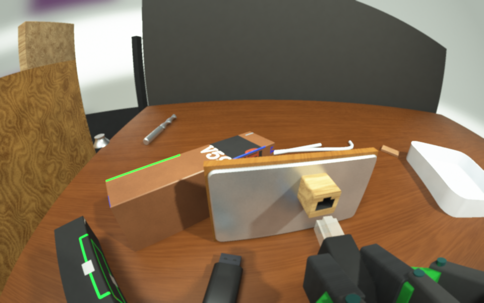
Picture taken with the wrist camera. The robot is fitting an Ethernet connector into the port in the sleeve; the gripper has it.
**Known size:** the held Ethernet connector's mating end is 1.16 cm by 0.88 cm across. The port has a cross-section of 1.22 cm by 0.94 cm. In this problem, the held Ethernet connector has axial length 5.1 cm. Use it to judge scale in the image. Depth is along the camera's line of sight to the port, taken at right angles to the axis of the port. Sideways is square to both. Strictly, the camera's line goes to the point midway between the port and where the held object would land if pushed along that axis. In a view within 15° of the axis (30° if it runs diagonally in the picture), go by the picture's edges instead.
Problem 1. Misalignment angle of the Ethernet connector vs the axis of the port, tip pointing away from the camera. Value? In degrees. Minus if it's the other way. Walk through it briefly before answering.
Tip at [324, 223]
20 mm back along its center line: [337, 252]
If it were straight, that would be at [341, 252]
The difference has a component of 2.0 px towards the camera
At about 0.73 px/mm, that's 2.0 / 0.73 = 2.7 mm
Its rear end leans asin(2.7 / 20) = 8° that way, so its tip points away from the camera
So: 8
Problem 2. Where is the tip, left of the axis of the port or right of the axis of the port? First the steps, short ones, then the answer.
Tip at [324, 223], port at [325, 204]
Gap along the axis ≈ 12.6 mm
Pushed straight in, it lands at [315, 207]
Its miss has a component of 9.9 px left
Scale that way ≈ 1.72 px/mm
Offset = 9.9 / 1.72 = 5.8 mm
So: left
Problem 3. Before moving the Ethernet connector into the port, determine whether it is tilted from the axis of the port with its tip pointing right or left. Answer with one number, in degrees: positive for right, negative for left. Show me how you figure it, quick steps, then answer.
Tip at [324, 223]
20 mm back along its center line: [337, 252]
If it were straight, that would be at [341, 252]
The difference has a component of 3.8 px left
At about 2.13 px/mm, that's 3.8 / 2.13 = 1.8 mm
Its rear end leans asin(1.8 / 20) = 5° that way, so its tip points right
So: 5
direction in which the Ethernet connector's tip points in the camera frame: [0.00, -0.42, 0.91]
